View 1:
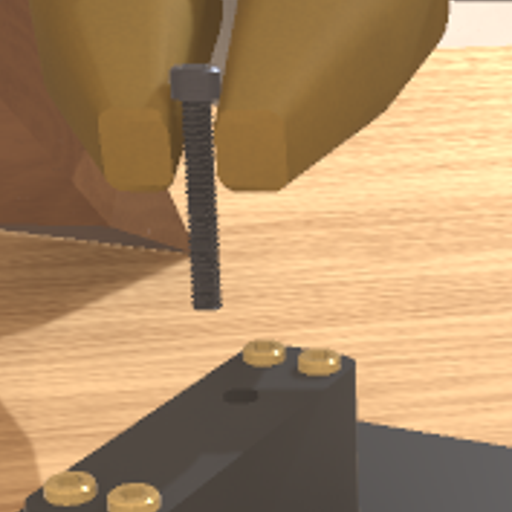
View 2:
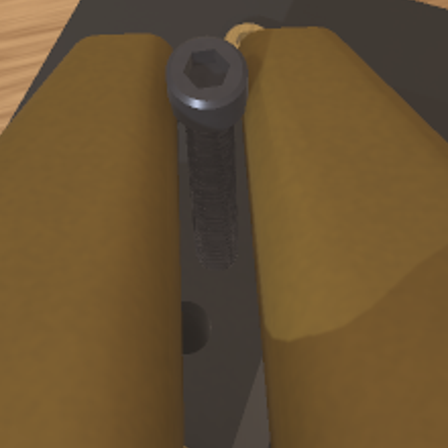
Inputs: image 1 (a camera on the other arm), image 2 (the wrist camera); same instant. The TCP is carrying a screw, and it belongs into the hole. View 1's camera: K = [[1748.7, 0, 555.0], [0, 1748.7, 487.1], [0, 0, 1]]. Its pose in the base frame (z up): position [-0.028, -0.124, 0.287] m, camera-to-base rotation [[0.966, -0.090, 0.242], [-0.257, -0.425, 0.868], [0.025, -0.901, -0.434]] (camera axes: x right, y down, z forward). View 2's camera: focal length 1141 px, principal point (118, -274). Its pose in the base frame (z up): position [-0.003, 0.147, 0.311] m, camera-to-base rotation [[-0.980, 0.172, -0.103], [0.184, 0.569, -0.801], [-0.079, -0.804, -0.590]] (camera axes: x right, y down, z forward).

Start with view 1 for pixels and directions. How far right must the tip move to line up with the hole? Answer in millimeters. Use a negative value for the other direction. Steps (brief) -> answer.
Tip at (207, 307), hole at (240, 396)
Gap along the axis ≈ 12.6 mm
Pushed straight in, it lands at (213, 398)
Its miss has a component of 27.7 px left
Scale that way ≈ 7.72 px/mm
Offset = 27.7 / 7.72 = 3.6 mm
Answer: 3.6
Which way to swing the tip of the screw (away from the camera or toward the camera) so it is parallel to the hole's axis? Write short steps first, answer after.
If it were straight, the screw would be seen about 70° from end-on
It's seen about 75° from end-on
Its rear end leans 75 - 70 = 5° away from the camera, so its tip points toward the camera
Answer: Away
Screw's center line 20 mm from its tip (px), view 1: (199, 151)
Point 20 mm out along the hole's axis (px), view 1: (232, 250)
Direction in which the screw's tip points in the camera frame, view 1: [-0.02, 0.93, 0.36]
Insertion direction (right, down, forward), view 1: [-0.02, 0.90, 0.43]
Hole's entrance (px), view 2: (184, 327)
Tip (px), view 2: (216, 250)
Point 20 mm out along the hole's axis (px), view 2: (174, 215)
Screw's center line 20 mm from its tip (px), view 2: (210, 139)
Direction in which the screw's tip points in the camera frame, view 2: [0.08, 0.75, 0.66]
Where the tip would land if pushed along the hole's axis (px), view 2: (220, 318)
